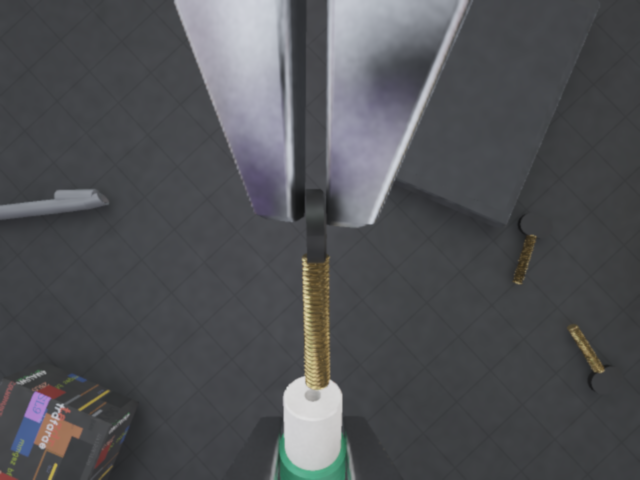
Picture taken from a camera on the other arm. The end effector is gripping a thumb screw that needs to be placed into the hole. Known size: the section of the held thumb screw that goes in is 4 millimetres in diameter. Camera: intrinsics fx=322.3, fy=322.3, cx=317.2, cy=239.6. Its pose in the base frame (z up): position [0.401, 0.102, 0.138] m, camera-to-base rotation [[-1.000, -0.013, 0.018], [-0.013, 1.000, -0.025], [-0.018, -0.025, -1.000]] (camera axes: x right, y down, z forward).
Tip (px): (317, 382)
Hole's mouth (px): (312, 395)
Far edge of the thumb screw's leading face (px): (317, 374)
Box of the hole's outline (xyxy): [304, 388, 321, 401]
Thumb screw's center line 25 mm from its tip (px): (315, 225)
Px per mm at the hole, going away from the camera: 3.1
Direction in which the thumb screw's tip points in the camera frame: [0.01, 0.97, 0.24]
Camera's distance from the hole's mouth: 8.8 cm
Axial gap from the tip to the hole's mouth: 24 mm
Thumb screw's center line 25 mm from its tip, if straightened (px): (318, 228)
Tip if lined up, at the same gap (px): (313, 309)
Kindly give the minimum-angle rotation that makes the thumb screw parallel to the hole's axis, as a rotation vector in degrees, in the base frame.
[-4, 0, -1]
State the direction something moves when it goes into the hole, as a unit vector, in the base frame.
[0.00, 0.95, -0.33]
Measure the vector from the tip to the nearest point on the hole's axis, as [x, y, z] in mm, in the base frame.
[1.4, -7.4, -21.3]
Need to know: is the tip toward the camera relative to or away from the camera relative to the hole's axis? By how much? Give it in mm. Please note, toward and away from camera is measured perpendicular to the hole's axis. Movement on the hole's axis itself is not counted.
Toward, 23 mm
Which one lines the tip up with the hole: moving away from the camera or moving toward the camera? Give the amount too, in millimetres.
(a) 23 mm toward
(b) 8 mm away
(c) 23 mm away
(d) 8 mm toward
c
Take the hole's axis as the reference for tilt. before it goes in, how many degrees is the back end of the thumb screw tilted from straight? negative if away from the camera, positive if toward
-4°
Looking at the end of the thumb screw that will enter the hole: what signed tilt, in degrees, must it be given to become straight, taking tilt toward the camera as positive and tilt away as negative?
-4°
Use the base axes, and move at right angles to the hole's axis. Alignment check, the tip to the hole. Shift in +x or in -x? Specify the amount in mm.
+x, 1 mm
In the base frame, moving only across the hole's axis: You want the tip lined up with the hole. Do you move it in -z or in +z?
-z
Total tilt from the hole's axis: 4 degrees
